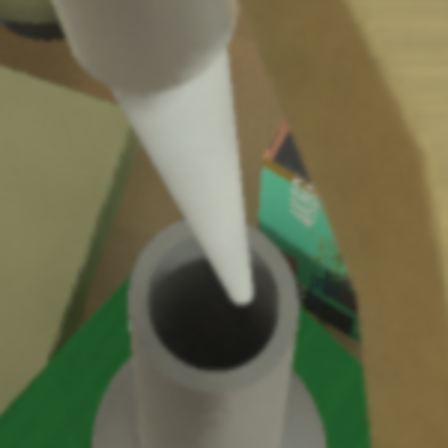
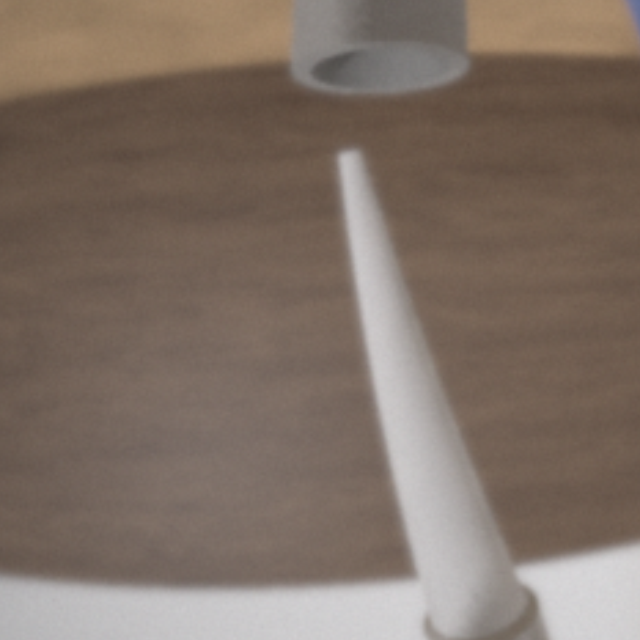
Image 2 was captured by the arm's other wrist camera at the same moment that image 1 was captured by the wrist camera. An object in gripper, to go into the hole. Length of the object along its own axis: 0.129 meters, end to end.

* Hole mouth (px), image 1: [213, 300]
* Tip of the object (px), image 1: [241, 292]
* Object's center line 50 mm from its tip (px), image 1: [154, 25]
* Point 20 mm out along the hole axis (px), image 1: [214, 230]
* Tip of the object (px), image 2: [350, 152]
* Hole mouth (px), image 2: [380, 70]
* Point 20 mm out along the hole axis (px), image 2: [387, 271]
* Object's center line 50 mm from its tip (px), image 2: [476, 601]
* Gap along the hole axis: 8 mm
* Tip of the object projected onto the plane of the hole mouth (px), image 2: [349, 68]
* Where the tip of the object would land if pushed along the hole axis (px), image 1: [239, 319]
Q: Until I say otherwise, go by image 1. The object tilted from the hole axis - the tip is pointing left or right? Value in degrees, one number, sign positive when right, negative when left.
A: 9
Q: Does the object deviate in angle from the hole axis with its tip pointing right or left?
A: Right
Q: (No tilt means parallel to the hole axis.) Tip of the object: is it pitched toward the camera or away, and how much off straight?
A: Toward, 4°
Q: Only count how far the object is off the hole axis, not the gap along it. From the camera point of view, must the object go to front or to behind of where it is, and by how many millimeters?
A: To behind, 2 mm
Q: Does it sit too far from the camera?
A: No.
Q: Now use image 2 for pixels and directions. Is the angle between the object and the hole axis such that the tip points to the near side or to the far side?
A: Near side
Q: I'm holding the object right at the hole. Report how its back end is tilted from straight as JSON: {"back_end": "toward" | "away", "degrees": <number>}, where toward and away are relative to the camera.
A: {"back_end": "away", "degrees": 2}
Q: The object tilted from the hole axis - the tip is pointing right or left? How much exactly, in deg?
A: Left, 10°
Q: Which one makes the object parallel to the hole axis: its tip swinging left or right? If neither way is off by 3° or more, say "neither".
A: Right
